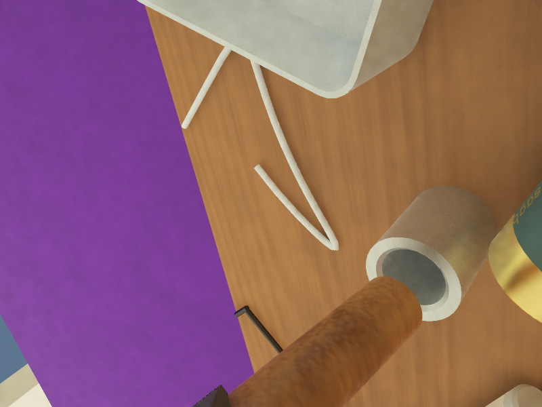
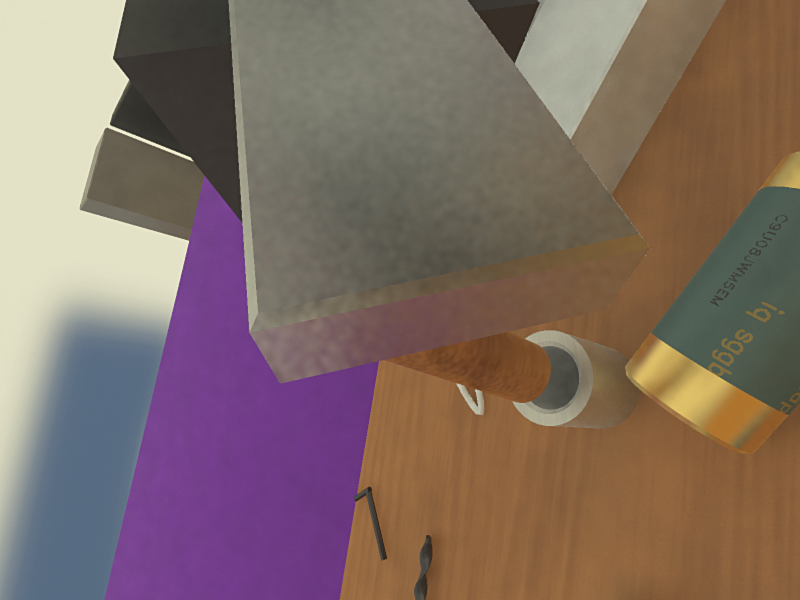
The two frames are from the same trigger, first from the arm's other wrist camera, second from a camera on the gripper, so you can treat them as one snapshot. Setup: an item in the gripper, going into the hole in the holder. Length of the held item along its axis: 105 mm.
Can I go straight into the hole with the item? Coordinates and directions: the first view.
Not yet. Tilt the item's back end 8° right and 4° farther from the camera, pivoting on its tip. Then guide it straight in.
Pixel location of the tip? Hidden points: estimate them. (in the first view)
[394, 303]
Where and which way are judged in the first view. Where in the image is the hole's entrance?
[410, 280]
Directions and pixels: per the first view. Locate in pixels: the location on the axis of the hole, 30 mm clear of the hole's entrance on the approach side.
[379, 323]
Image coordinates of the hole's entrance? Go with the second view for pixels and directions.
[546, 376]
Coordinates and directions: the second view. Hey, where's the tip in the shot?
[526, 373]
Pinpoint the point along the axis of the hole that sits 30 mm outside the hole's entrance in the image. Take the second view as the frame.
[507, 369]
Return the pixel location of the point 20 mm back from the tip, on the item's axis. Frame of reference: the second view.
[496, 361]
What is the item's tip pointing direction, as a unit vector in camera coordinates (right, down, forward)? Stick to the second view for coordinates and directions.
[0.77, 0.33, 0.55]
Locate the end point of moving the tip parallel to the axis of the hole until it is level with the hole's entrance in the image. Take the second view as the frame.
[547, 376]
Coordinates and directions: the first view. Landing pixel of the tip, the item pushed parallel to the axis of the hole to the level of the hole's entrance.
[411, 280]
